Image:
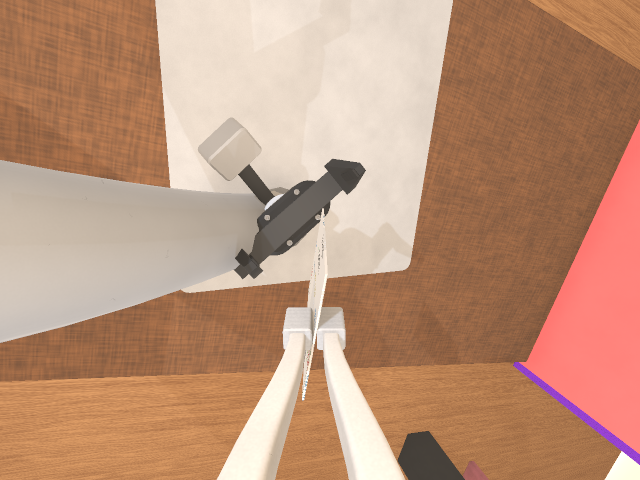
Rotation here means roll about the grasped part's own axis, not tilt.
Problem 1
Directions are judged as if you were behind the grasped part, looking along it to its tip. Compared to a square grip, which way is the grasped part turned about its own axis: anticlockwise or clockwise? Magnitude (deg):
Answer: 9.3° clockwise
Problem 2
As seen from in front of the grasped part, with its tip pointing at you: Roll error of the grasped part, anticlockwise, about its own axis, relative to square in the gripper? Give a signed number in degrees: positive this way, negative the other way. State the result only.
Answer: 9.3
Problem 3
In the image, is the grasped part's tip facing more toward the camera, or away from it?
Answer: Away
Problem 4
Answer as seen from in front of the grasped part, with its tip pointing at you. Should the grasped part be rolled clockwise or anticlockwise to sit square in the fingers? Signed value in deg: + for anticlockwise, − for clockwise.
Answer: -9.3
